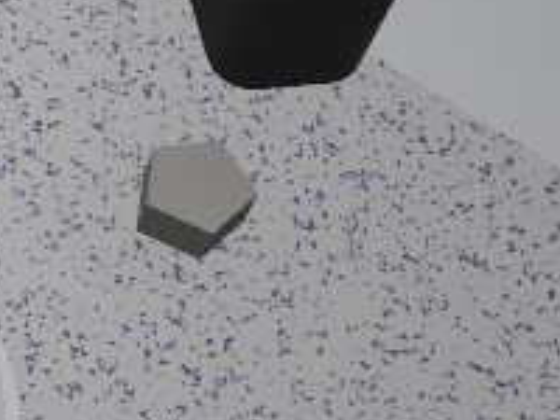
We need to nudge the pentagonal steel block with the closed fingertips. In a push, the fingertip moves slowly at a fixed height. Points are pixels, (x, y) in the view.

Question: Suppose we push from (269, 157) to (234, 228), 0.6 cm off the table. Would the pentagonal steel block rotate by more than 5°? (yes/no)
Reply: yes
